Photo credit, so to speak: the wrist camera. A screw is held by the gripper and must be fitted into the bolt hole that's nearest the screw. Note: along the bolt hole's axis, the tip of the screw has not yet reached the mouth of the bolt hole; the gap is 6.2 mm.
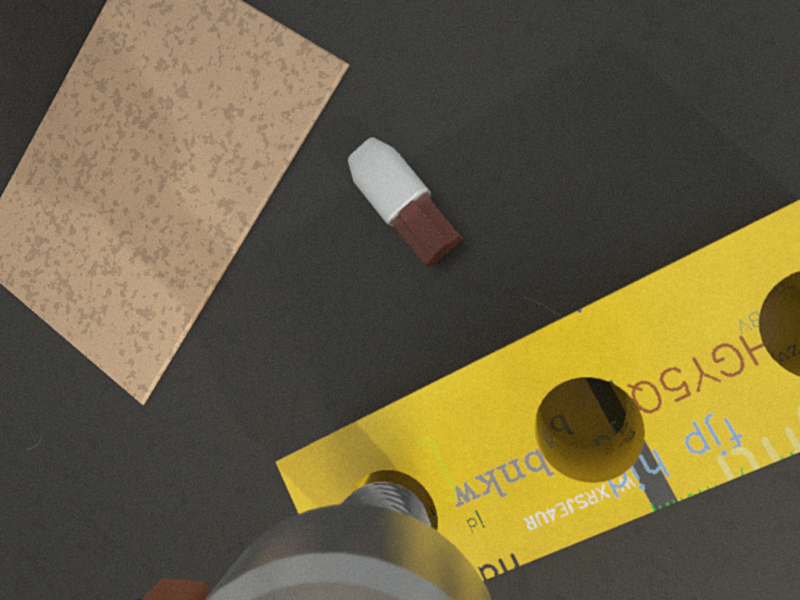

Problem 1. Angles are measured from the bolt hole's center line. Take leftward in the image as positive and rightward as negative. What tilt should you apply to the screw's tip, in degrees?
-12°
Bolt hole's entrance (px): (390, 518)
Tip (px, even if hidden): (382, 528)
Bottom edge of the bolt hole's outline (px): (390, 567)
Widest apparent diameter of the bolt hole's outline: 100 px
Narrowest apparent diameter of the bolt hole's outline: 90 px
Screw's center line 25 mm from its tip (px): (369, 583)
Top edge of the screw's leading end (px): (382, 483)
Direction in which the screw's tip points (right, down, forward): [0.05, 0.03, 1.00]
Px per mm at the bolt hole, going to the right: 4.5
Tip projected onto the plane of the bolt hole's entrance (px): (391, 518)
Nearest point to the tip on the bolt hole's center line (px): (382, 528)
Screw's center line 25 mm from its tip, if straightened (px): (338, 581)
